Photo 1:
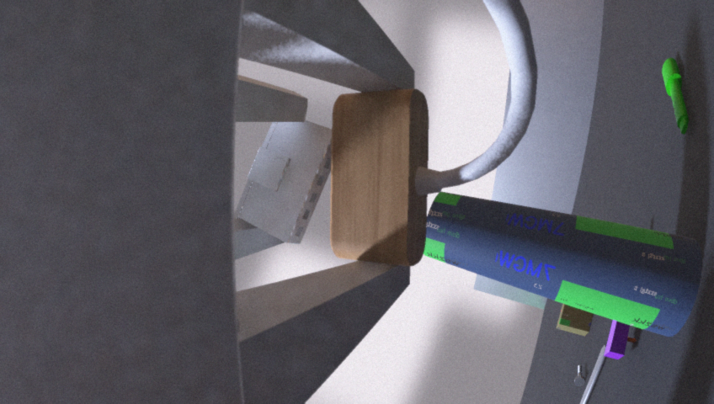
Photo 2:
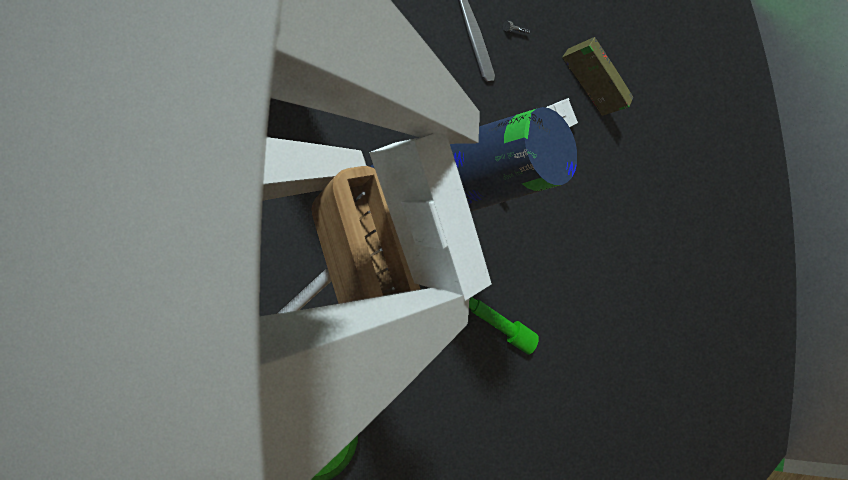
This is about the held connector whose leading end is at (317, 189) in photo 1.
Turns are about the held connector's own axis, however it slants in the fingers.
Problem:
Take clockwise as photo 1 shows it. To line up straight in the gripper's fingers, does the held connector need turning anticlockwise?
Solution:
Yes
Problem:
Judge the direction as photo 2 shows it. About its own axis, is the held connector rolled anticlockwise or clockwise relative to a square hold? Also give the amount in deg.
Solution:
Anticlockwise, 25°
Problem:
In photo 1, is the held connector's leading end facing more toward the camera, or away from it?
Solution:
Toward
